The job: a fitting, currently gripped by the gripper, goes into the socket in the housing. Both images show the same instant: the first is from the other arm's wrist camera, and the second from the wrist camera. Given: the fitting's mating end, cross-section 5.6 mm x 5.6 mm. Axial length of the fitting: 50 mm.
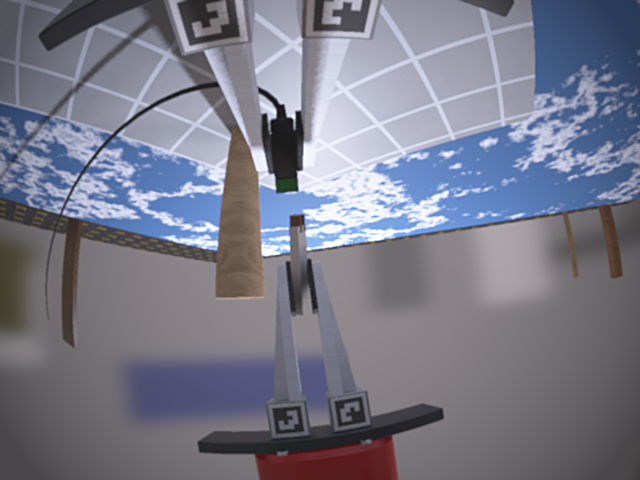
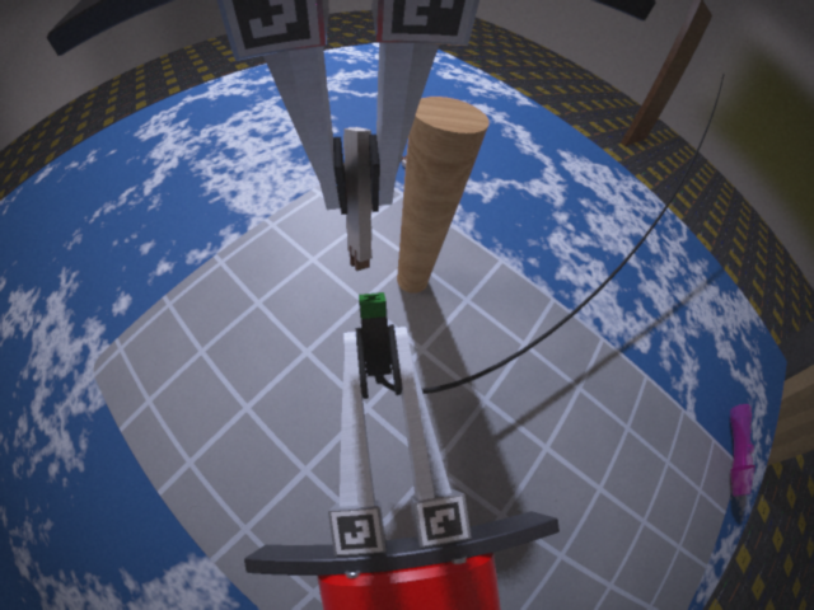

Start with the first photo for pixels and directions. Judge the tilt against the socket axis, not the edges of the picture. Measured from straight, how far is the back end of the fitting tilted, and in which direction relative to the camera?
15°, toward the camera

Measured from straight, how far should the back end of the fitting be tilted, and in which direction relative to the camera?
15°, away from the camera

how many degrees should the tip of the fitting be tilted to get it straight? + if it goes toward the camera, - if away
+15°

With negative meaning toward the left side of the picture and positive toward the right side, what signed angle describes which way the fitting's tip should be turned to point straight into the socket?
-2°

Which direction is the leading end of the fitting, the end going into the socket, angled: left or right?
right

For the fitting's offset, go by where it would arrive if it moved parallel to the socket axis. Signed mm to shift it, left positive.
3.4 mm

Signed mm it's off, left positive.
-3.4 mm

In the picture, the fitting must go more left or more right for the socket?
More left
